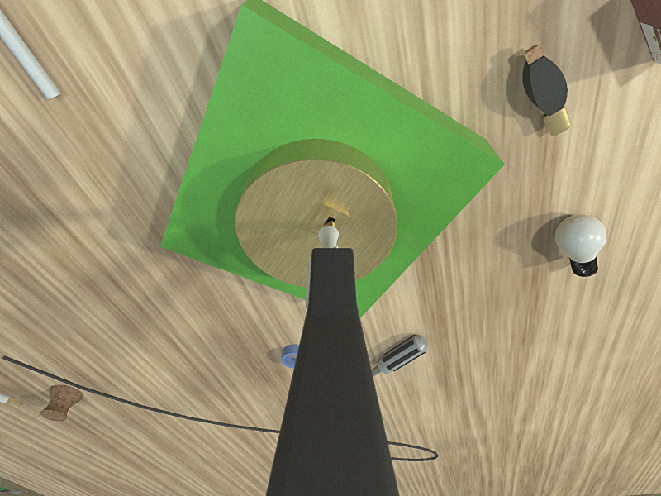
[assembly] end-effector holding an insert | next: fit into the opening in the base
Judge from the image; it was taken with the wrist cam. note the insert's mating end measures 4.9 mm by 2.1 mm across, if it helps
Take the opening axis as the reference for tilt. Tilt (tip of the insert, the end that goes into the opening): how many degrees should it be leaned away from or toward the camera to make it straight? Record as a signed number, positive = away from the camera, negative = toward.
-18.9°
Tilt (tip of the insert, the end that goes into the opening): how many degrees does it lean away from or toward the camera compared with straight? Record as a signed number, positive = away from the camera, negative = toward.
18.9°
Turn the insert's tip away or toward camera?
toward
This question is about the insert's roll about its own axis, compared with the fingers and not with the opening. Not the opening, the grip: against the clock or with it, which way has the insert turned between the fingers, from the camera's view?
against
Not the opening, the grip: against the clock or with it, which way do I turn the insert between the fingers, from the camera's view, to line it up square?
with
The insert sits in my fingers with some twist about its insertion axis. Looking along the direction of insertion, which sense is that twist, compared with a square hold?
Counterclockwise
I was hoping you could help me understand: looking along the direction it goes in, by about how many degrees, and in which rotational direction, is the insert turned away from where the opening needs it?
30.3° clockwise
